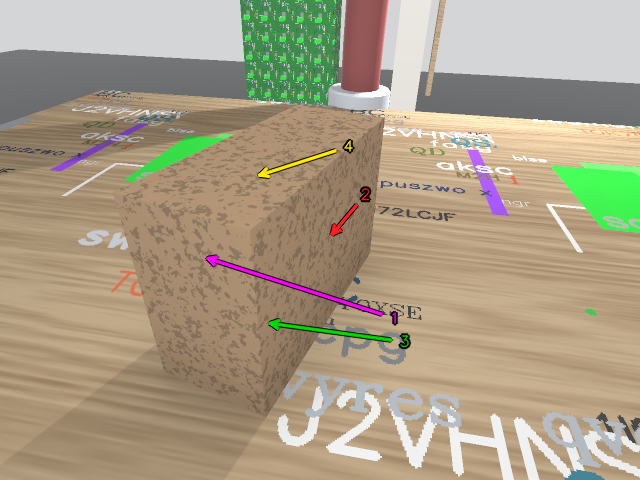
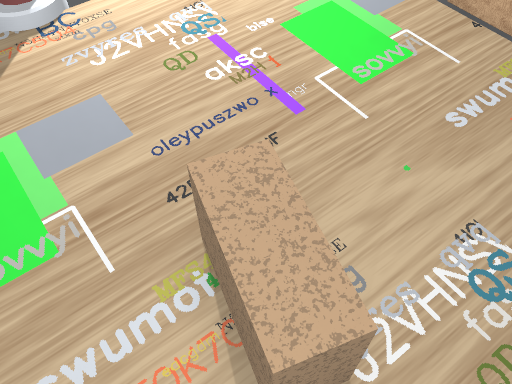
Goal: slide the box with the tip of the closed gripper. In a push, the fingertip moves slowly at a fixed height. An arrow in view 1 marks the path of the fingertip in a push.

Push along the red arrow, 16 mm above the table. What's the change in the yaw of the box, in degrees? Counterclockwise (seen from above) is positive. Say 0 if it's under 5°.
0

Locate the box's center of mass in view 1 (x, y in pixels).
(284, 233)
